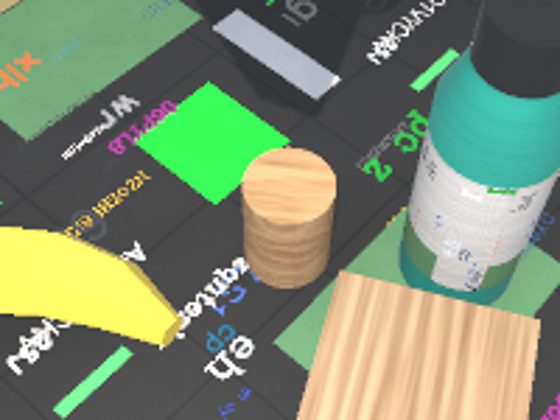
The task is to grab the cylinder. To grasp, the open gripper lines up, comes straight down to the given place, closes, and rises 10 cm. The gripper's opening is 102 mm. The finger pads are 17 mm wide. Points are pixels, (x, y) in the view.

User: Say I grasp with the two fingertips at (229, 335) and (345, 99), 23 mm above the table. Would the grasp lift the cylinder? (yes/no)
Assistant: yes
